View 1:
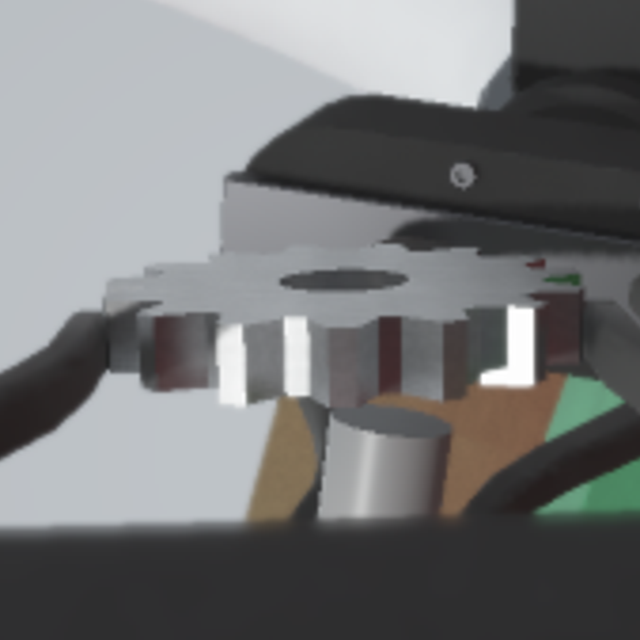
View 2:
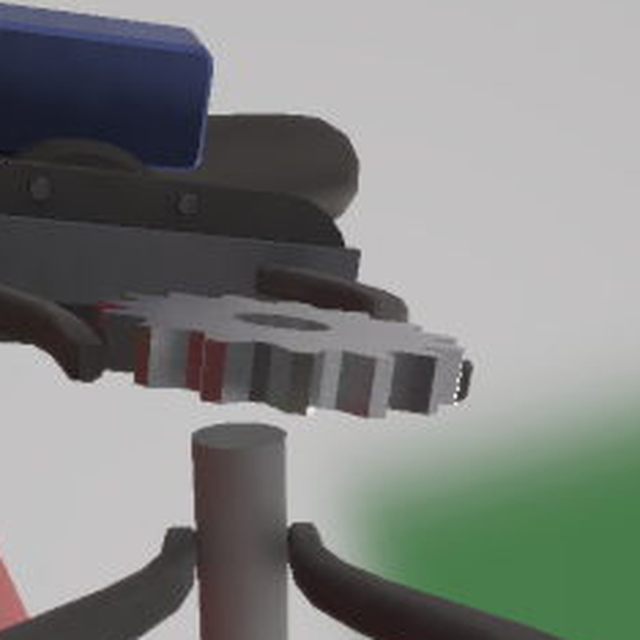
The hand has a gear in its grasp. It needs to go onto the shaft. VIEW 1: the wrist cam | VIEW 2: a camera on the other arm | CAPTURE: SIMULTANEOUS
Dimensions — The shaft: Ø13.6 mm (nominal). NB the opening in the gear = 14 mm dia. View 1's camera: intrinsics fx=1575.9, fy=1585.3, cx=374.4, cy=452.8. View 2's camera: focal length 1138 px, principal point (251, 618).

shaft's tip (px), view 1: (391, 420)
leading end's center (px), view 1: (345, 349)
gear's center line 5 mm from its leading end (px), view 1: (344, 302)
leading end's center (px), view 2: (275, 375)
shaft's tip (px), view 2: (239, 435)
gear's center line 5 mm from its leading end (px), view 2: (279, 339)
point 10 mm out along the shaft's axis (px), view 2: (237, 364)
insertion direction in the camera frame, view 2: [0.02, 0.90, 0.43]
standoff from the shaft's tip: 0.76 cm
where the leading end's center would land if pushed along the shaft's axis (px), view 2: (275, 427)
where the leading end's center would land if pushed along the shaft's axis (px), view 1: (336, 417)
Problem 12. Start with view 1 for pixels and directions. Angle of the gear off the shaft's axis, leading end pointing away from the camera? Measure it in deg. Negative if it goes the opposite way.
1
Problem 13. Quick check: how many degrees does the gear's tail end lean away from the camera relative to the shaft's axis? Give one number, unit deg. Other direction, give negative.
-1
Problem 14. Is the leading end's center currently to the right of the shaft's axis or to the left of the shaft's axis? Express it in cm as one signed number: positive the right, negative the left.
-0.60
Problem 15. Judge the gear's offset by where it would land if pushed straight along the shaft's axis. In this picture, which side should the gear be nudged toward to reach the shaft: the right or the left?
It should be nudged toward the right.
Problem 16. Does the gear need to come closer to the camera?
No.
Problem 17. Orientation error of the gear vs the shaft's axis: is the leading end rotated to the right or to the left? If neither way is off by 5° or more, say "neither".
right
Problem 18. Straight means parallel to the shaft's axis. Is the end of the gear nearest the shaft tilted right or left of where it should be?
right
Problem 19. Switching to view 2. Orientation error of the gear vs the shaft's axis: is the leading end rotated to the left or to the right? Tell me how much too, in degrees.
left, 8°
